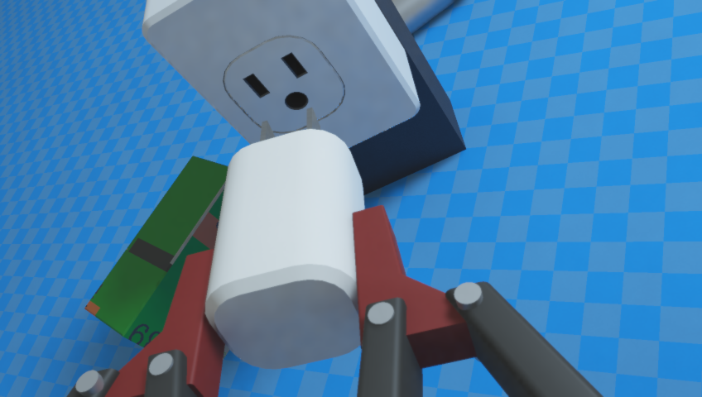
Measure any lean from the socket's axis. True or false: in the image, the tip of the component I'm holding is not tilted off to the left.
True
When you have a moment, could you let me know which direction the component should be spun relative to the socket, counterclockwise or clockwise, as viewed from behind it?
Counterclockwise
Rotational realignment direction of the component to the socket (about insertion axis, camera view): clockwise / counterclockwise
counterclockwise
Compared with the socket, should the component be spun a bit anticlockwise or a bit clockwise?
anticlockwise
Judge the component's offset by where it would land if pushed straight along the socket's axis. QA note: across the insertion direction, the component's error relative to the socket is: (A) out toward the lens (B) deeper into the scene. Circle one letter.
B
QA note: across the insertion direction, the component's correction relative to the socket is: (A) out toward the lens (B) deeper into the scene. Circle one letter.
A
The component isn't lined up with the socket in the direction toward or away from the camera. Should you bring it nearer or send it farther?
Nearer
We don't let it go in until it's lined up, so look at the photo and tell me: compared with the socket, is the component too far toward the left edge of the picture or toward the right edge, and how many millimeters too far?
Toward the right edge, 2 mm
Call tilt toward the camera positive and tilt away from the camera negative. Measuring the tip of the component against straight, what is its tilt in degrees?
-8°
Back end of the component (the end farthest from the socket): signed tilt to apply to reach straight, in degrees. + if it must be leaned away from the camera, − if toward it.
8°
